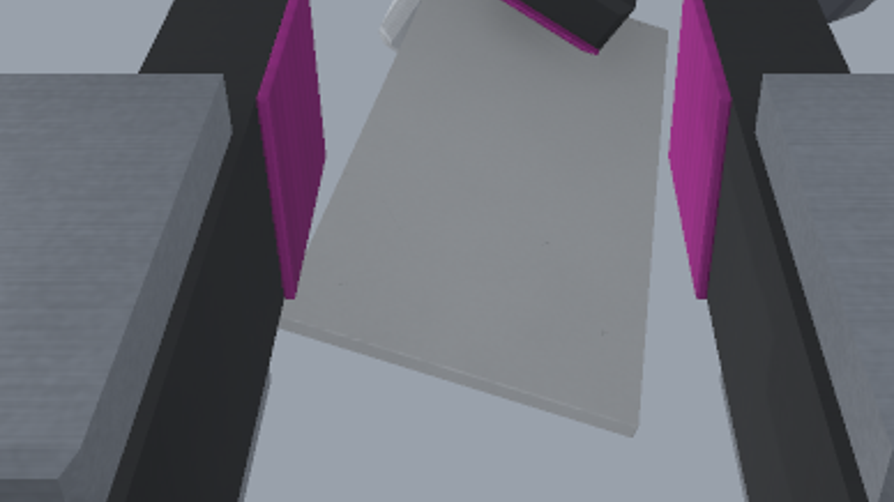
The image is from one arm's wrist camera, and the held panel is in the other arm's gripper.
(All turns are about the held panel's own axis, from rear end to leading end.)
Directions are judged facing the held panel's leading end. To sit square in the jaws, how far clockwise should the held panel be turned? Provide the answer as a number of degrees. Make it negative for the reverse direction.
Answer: 16

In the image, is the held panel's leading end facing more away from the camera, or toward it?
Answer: toward

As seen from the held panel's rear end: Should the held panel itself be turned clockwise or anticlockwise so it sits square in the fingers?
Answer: anticlockwise

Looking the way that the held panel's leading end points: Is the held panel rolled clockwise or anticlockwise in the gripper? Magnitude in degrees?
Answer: clockwise, 16°

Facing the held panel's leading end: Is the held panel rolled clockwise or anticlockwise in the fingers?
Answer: anticlockwise
